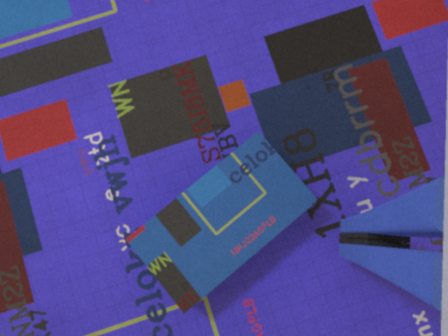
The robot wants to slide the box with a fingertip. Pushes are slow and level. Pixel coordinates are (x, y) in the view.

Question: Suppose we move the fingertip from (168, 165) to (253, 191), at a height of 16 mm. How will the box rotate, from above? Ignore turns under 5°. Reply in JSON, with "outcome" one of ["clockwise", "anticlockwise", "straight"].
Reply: {"outcome": "clockwise"}
